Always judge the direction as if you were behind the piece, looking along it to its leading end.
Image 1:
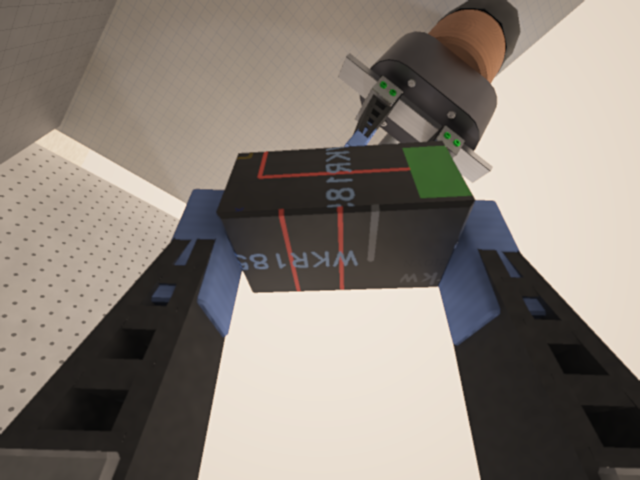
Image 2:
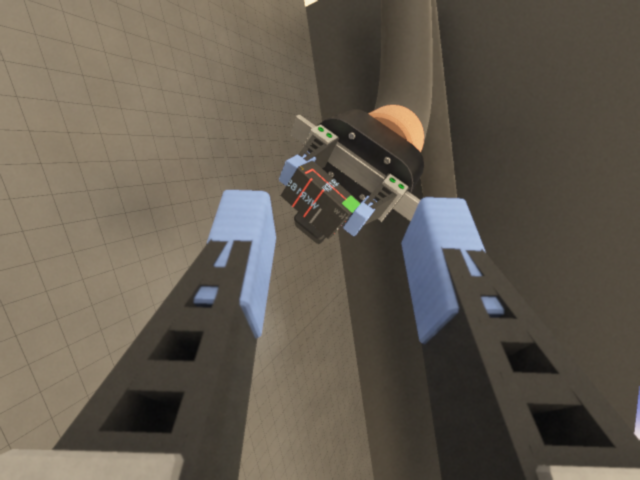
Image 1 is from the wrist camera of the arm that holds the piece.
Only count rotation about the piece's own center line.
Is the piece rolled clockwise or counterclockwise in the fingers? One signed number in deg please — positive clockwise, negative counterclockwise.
-6
